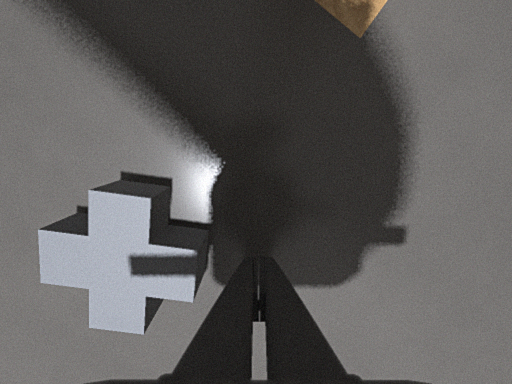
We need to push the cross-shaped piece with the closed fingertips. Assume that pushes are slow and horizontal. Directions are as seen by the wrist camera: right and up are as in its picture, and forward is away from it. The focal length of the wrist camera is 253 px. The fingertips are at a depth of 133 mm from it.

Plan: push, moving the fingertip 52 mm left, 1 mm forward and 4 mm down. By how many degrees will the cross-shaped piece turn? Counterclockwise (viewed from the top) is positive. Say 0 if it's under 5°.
-9

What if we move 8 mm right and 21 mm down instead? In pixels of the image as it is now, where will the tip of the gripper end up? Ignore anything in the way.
(274, 308)

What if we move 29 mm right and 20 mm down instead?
(314, 306)

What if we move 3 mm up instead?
(258, 261)
